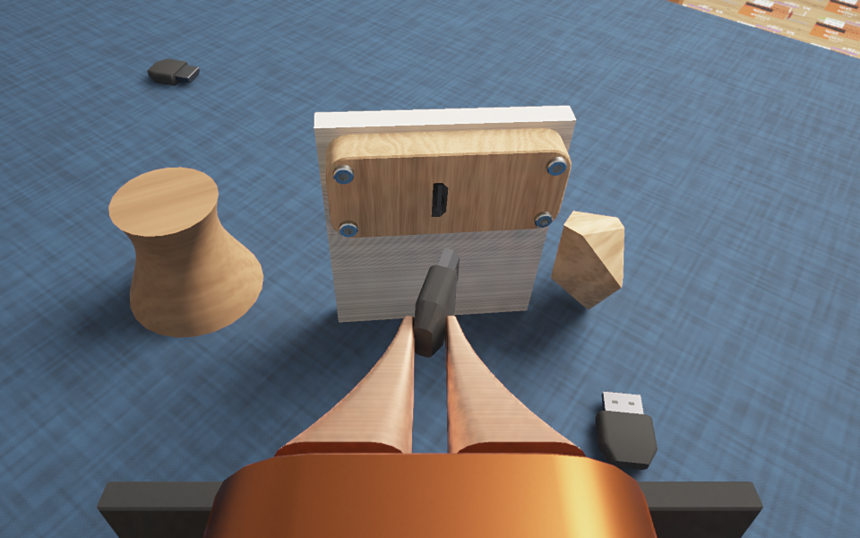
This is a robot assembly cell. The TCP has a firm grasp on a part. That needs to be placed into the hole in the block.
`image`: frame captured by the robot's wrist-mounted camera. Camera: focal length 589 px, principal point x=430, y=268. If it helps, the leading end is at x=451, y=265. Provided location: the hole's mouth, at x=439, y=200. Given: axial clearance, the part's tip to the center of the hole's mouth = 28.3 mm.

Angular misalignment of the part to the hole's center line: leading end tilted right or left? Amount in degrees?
23° right
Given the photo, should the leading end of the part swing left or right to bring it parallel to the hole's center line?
Left
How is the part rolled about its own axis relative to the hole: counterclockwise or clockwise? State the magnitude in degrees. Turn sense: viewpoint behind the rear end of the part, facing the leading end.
2° counterclockwise
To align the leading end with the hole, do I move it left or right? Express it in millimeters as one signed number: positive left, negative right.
0
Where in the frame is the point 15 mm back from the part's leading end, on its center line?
x=437, y=305
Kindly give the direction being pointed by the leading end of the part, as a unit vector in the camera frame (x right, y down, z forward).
[0.29, -0.72, 0.63]
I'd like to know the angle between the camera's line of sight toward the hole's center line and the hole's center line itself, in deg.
42
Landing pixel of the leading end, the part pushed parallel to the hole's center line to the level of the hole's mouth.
x=439, y=200
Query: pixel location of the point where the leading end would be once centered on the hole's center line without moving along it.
x=451, y=265
